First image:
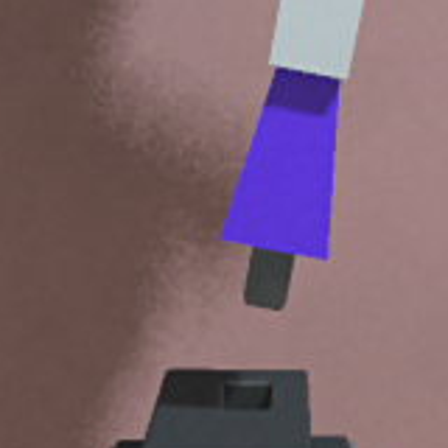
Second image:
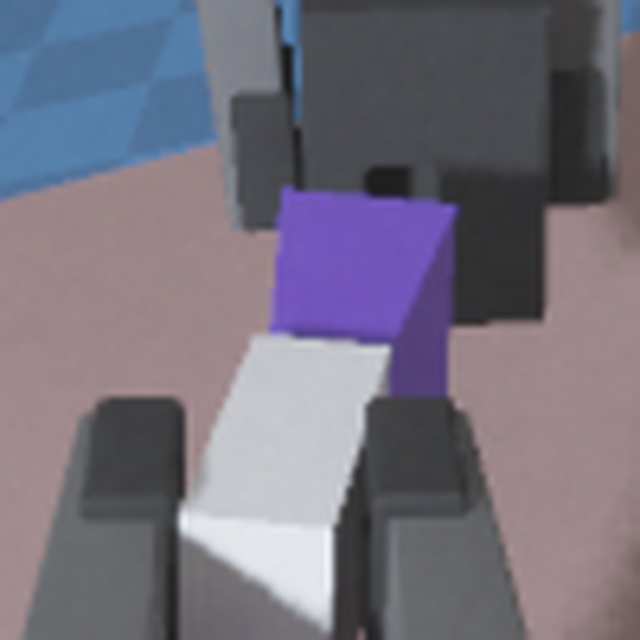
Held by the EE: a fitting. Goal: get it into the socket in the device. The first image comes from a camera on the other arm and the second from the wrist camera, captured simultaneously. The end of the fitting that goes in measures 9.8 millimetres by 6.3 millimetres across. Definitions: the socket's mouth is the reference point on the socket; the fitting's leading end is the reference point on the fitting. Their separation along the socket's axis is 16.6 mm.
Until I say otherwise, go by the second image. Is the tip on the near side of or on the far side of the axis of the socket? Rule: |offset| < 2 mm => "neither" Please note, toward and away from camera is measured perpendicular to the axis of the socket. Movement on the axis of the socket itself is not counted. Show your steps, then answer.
The second image: tip at (381, 261), socket at (405, 219)
The first image: tip at (264, 299), socket at (246, 394)
Let g be the gap along the axis, d the offset away from the second image's camera, and s the offset to the right in the second image
s ≈ -2.6 mm
In the second image it looks 3.5 mm out along the axis: 0.42 g + 0.91 d + 0.01 s = 3.5
In the first image it looks 14.0 mm out along the axis: 0.93 g + 0.37 d - 0.02 s = 14.0
Solving: g = 16.5 mm, d = -3.7 mm
So: near side
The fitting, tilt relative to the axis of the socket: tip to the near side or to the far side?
far side
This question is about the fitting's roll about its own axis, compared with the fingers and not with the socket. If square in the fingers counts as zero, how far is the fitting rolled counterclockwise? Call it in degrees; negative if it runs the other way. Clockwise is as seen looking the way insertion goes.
-1
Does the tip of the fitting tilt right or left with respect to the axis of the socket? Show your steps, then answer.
Tip at (381, 261)
50 mm back along its center line: (283, 547)
If it were straight, that would be at (411, 559)
The difference has a component of 125.4 px left
At about 13.93 px/mm, that's 125.4 / 13.93 = 9.0 mm
Its back end leans asin(9.0 / 50) = 10° that way, so its tip points right
So: right
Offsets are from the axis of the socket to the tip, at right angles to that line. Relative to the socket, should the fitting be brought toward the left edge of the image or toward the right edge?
It should be brought toward the right edge.
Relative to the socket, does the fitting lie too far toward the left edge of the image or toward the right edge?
It lies too far toward the left edge.
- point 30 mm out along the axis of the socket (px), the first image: (245, 206)
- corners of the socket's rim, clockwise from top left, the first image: (223, 381), (271, 381), (270, 408), (219, 408)
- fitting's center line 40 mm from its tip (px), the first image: (317, 27)
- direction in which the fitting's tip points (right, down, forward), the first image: [-0.19, 0.93, 0.31]
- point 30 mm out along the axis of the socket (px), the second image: (423, 362)
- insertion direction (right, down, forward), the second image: [-0.05, -0.38, 0.92]
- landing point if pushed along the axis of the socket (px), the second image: (374, 188)
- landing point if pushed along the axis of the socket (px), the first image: (264, 403)
